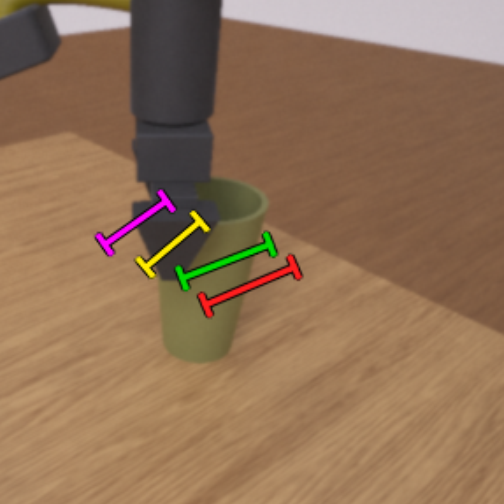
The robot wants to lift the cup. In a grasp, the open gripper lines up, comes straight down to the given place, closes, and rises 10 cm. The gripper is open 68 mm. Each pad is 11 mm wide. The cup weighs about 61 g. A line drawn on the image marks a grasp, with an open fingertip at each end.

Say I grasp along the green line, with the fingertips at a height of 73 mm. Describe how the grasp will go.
It's held firmly, and lifts cleanly.
